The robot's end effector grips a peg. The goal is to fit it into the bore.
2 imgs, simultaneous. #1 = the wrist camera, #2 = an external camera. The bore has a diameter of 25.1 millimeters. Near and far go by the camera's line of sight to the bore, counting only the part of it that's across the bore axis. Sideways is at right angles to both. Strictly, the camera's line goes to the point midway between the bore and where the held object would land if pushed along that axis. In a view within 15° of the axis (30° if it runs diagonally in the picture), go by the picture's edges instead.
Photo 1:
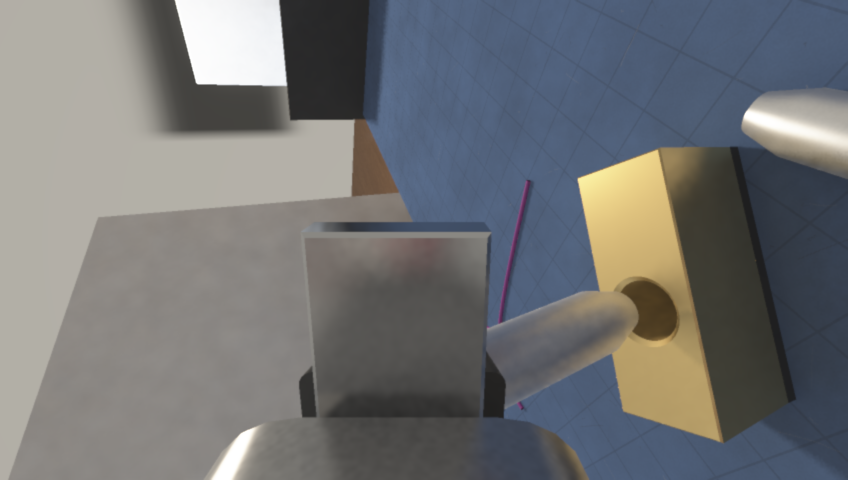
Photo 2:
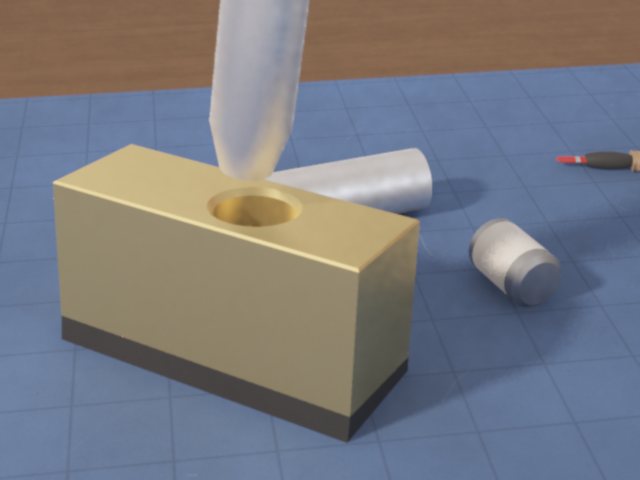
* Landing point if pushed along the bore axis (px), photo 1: (638, 305)
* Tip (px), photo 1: (619, 310)
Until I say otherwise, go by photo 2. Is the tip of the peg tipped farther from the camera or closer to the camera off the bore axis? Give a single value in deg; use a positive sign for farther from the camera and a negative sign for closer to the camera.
3
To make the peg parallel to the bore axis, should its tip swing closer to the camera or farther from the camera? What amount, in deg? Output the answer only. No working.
Closer, 3°
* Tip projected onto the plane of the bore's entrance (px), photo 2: (245, 205)
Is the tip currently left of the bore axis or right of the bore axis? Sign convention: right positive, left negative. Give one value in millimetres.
-3
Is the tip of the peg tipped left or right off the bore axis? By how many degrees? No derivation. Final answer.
Left, 5°
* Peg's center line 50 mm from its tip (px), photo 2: (264, 8)
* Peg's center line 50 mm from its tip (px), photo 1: (524, 353)
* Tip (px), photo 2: (246, 168)
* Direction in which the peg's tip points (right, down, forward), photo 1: [0.88, -0.21, 0.43]
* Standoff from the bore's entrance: 12 mm
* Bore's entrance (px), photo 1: (642, 311)
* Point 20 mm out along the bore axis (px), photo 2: (255, 144)
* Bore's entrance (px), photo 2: (254, 206)
